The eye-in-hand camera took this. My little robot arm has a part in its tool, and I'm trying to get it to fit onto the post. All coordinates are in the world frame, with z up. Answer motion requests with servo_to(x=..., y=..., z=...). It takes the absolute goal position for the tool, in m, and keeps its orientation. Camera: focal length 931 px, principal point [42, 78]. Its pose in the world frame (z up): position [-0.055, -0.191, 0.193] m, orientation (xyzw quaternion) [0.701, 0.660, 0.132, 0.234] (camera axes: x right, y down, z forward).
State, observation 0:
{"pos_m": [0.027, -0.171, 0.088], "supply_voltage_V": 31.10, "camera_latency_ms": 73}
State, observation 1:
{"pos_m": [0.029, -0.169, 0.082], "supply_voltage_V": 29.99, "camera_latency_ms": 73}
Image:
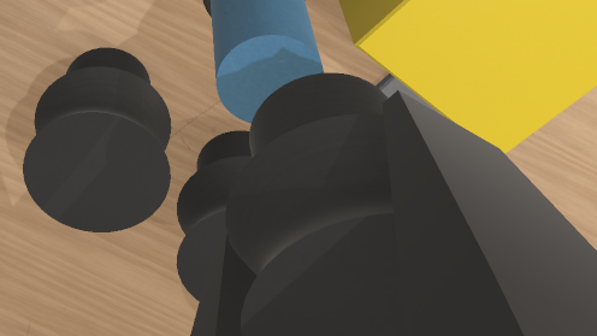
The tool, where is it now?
[0.029, -0.169, 0.082]

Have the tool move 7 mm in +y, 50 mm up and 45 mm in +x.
servo_to(x=0.074, y=-0.162, z=0.132)

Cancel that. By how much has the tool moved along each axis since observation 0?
[0.002, 0.002, -0.006]

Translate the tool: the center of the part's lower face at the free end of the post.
servo_to(x=0.030, y=-0.176, z=0.064)
